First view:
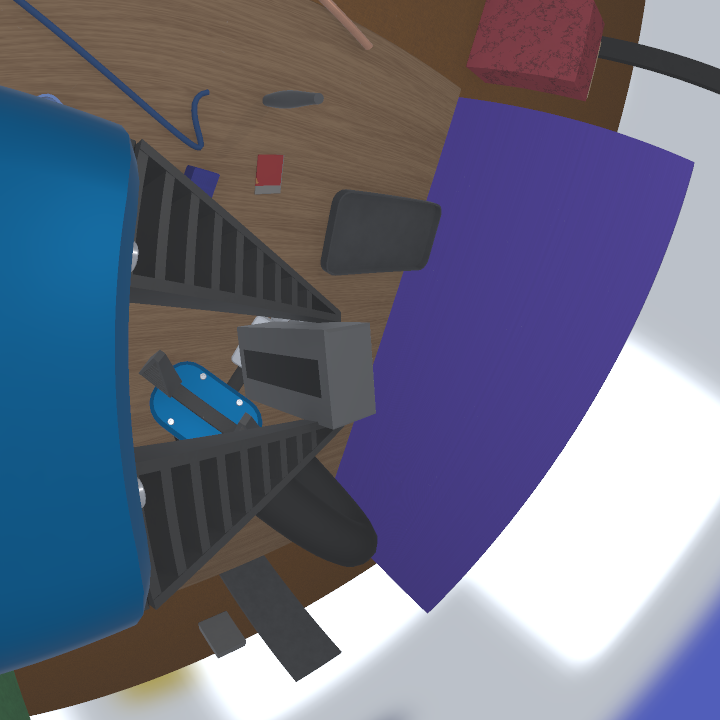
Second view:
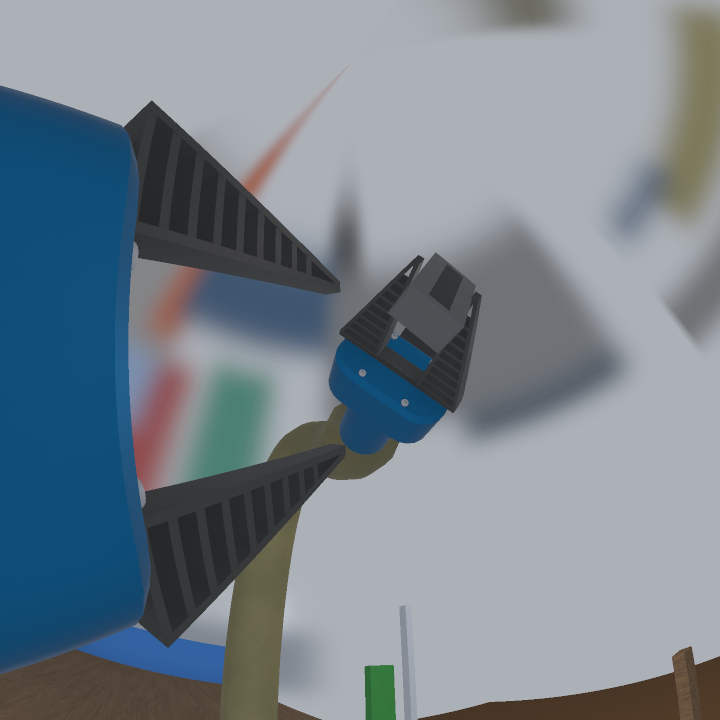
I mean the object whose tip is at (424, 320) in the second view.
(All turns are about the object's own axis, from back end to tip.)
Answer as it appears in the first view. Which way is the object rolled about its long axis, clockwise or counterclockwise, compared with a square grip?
counterclockwise

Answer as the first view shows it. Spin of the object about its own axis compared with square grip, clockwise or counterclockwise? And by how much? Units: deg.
counterclockwise, 10 degrees

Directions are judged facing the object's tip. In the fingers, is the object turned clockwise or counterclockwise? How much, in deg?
clockwise, 10 degrees
